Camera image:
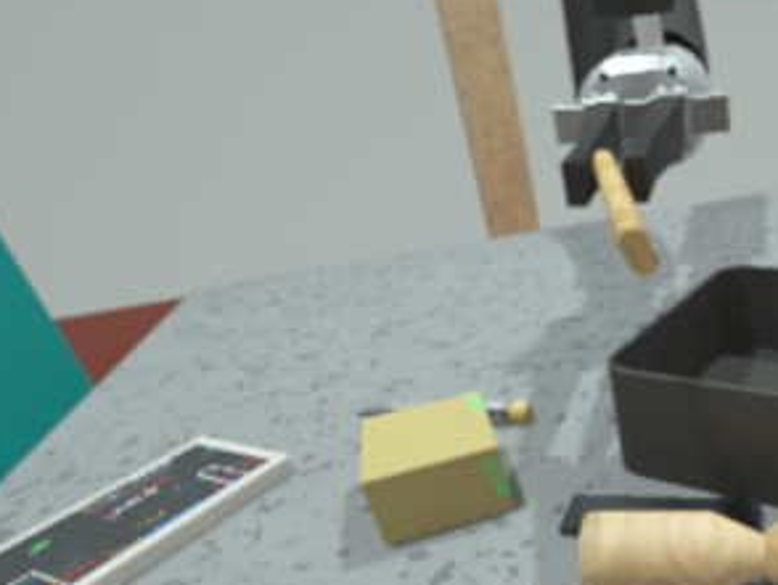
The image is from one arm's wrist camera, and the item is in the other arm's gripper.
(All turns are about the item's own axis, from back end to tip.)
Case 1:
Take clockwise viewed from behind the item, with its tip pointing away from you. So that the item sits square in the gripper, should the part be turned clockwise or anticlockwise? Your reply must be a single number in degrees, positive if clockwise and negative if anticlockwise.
-22
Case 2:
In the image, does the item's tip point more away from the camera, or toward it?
toward
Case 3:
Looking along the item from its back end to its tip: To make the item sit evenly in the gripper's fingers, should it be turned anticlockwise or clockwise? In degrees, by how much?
22° anticlockwise
